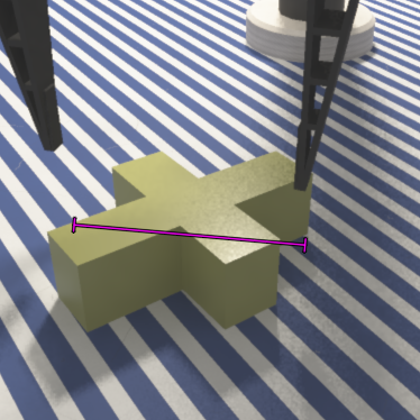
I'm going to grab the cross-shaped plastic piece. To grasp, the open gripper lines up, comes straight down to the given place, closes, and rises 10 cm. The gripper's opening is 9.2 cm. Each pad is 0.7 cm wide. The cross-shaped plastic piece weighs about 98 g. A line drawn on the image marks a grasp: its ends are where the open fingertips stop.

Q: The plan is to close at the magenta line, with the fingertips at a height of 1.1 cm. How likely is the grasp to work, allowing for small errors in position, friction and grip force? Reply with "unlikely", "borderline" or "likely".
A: likely
